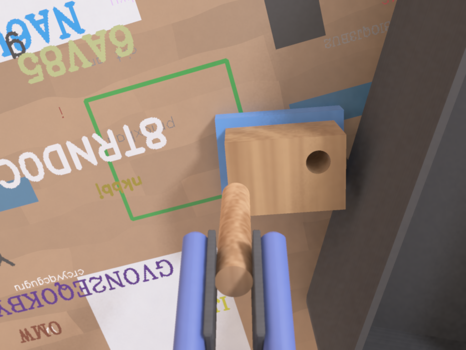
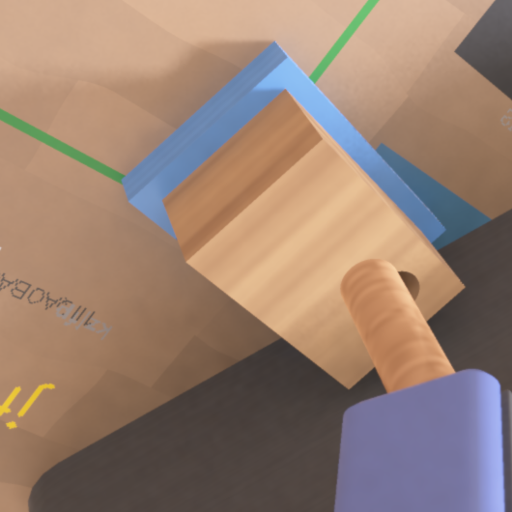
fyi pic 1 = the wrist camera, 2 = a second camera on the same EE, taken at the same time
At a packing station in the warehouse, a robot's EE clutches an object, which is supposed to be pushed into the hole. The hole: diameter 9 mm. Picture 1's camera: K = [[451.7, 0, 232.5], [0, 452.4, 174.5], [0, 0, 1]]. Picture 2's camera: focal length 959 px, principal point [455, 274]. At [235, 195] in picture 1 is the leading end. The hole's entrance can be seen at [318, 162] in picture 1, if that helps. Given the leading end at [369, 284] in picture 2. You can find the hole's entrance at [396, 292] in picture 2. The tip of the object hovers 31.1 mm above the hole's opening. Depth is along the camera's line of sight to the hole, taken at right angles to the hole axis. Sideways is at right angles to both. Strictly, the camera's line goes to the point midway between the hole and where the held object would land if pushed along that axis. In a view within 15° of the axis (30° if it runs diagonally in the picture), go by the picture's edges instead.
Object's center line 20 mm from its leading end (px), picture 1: [235, 229]
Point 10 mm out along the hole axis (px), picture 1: [323, 171]
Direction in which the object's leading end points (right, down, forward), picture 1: [0.02, -0.40, 0.92]
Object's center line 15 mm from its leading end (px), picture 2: [404, 351]
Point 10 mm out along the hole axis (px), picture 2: [417, 323]
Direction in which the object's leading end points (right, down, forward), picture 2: [-0.36, -0.54, 0.76]
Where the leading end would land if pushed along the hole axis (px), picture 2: [303, 182]
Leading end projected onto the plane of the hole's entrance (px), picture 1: [235, 161]
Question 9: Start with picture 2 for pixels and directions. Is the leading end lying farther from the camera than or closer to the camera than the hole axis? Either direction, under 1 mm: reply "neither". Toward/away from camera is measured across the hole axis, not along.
Closer
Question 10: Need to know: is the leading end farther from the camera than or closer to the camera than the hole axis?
Closer
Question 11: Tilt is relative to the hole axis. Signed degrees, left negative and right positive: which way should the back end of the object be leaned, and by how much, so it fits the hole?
+3°
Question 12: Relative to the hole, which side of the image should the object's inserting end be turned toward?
Left
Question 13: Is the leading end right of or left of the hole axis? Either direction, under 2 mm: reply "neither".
Left
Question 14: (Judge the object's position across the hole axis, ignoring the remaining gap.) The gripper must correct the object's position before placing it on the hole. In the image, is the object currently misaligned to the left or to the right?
To the left
